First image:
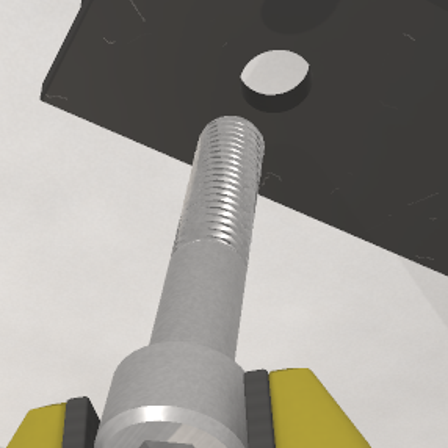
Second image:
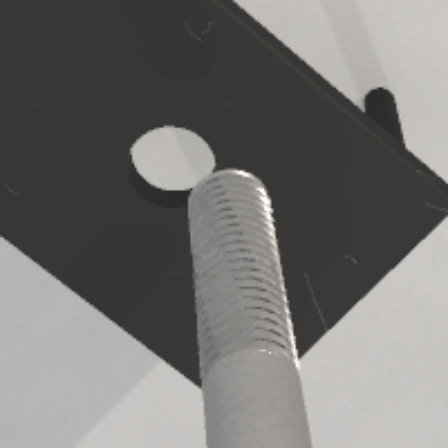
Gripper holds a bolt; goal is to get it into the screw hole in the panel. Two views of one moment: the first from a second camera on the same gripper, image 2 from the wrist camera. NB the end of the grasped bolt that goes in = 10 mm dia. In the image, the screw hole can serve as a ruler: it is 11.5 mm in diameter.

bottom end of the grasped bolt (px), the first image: [231, 143]
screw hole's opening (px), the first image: [276, 82]
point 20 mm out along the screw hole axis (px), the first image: [286, 160]
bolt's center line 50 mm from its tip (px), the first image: [188, 371]
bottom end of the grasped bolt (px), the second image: [228, 201]
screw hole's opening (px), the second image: [171, 168]
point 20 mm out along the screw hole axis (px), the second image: [157, 240]
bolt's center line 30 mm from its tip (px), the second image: [250, 373]
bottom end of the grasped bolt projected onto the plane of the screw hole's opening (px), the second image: [232, 160]
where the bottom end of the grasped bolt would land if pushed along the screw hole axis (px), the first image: [228, 98]
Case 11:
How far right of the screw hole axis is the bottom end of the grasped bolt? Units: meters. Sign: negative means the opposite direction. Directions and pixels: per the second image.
0.0076
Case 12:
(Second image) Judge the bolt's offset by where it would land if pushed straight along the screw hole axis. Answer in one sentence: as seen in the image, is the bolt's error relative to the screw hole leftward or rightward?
Its error is rightward.
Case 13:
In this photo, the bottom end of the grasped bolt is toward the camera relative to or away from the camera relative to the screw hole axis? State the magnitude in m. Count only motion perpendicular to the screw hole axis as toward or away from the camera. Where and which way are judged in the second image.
toward, 0.0022 m
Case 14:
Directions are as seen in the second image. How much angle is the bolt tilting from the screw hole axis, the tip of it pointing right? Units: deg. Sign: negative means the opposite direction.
-7
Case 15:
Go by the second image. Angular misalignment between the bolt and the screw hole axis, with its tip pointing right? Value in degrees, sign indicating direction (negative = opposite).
-7
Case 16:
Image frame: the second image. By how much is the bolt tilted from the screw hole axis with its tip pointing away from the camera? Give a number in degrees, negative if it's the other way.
-8
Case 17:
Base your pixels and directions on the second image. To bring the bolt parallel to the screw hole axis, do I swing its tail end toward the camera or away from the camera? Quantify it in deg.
toward, 8 deg
